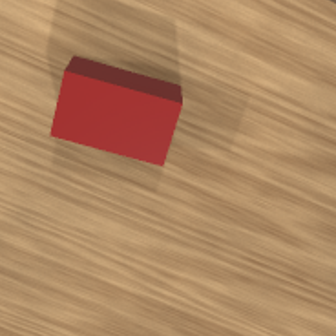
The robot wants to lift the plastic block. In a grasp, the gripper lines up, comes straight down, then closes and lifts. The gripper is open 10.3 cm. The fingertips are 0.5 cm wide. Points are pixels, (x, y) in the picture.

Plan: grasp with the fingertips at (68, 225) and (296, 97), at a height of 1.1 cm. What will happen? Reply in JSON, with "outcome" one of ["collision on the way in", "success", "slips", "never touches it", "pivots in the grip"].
{"outcome": "never touches it"}
